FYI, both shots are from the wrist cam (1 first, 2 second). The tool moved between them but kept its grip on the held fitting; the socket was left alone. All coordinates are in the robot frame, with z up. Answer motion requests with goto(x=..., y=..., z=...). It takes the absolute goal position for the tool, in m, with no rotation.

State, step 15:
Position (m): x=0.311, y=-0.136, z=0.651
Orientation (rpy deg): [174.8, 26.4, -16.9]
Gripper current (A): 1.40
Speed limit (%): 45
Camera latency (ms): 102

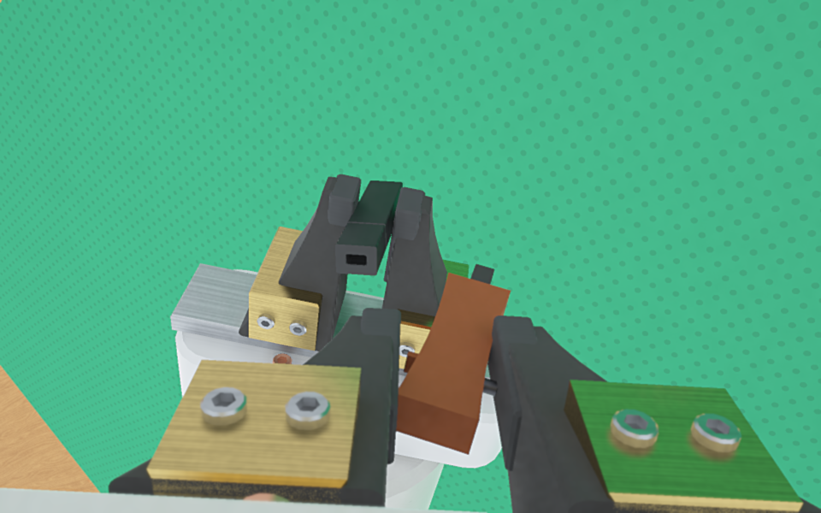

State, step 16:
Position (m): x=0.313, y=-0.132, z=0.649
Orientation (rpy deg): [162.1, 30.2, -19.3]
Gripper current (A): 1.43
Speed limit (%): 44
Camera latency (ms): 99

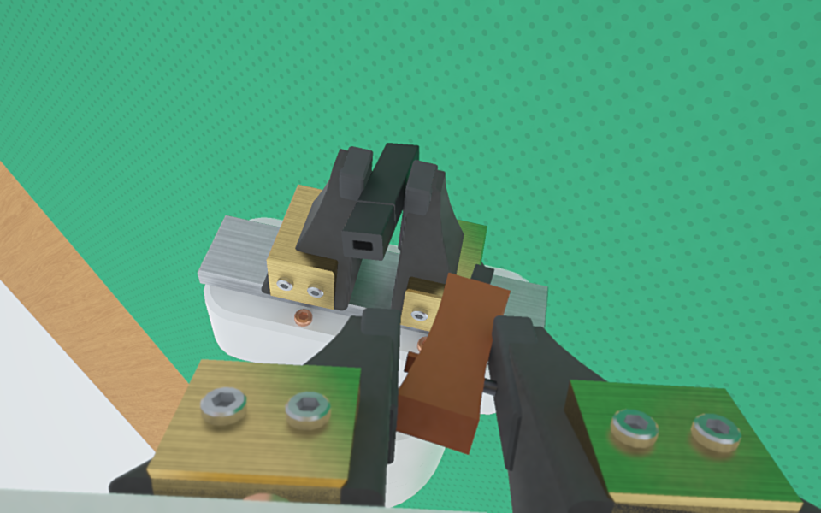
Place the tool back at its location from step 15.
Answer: goto(x=0.311, y=-0.136, z=0.651)
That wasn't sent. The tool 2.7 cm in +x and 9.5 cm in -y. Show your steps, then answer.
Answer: Now at x=0.313, y=-0.132, z=0.649
Move by x=0.027, y=-0.095, z=0.000
x: 0.313 + 0.027 = 0.340
y: -0.132 - 0.095 = -0.227
z: 0.649 + 0.000 = 0.649
=> goto(x=0.340, y=-0.227, z=0.649)
